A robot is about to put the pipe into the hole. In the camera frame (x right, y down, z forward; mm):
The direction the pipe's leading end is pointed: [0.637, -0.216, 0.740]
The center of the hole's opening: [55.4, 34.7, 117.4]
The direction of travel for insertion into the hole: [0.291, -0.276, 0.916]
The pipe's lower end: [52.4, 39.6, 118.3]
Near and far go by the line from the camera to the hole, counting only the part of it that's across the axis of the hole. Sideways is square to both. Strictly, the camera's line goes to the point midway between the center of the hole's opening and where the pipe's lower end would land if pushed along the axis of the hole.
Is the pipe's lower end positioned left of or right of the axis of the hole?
left

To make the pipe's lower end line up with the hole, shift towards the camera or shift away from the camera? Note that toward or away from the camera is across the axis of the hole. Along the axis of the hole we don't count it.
towards

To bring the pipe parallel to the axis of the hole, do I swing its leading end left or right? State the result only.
left

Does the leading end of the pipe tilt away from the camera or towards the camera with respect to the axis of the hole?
away
